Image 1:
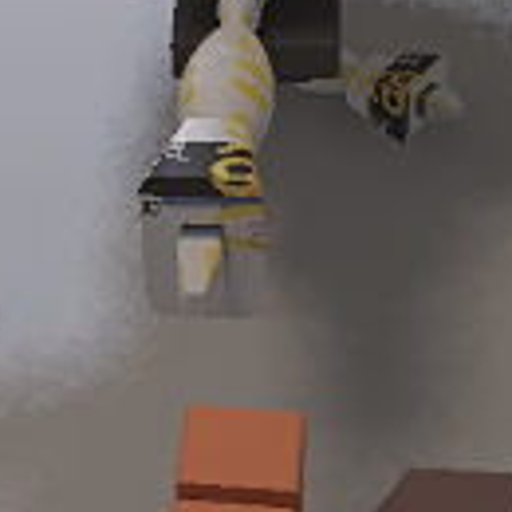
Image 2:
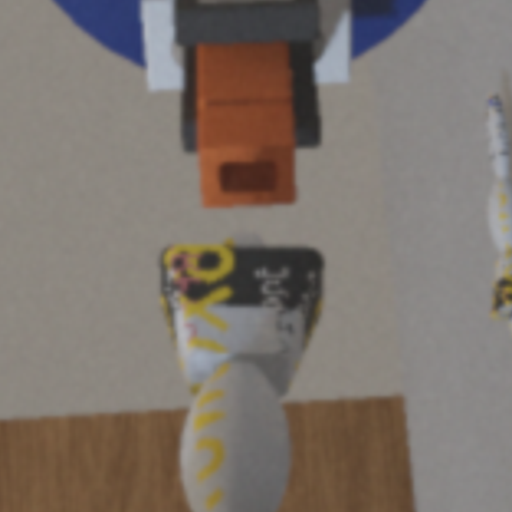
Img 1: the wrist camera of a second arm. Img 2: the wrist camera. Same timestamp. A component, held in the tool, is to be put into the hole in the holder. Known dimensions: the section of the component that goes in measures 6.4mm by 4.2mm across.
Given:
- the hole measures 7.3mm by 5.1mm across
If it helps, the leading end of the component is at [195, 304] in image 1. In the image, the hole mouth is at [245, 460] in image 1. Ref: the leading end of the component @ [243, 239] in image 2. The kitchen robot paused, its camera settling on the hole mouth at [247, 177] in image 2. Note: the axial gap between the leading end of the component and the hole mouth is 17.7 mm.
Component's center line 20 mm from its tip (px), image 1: [217, 161]
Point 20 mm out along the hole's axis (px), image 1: [264, 297]
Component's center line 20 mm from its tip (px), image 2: [238, 372]
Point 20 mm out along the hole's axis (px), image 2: [251, 291]
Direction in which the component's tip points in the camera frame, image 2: [0.03, -0.61, 0.79]
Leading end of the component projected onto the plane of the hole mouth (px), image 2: [240, 139]
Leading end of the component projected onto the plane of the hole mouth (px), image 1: [172, 449]

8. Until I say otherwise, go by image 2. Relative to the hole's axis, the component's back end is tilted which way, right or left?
Left

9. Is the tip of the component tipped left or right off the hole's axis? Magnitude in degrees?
3° right

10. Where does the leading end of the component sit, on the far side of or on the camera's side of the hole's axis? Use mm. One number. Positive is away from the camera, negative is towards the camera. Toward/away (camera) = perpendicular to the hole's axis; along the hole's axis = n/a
-6.0

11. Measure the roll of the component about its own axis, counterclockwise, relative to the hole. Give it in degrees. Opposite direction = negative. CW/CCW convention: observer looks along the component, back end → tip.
-2

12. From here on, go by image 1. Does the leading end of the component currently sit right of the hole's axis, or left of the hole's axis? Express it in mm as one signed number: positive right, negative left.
-6.1

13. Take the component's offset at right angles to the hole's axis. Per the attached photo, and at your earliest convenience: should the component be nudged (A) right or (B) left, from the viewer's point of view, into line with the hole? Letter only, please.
A
